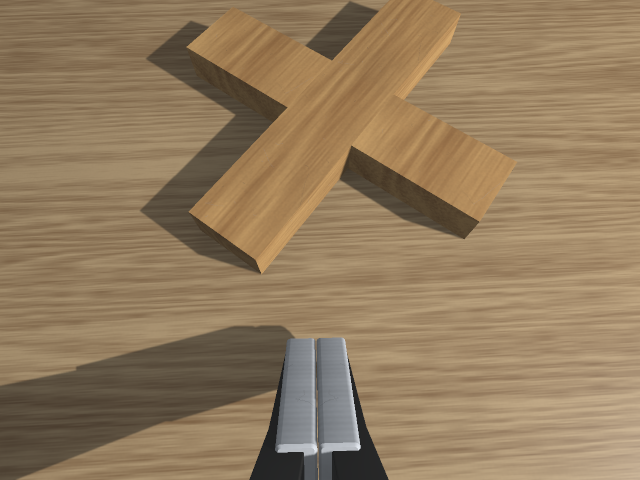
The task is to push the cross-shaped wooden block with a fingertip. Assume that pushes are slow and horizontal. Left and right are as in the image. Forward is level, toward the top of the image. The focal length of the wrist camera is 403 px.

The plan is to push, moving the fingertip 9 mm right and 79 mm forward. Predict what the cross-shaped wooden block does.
It slides along with almost no turn.

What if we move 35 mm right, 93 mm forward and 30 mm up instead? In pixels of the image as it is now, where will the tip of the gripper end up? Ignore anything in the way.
[439, 13]
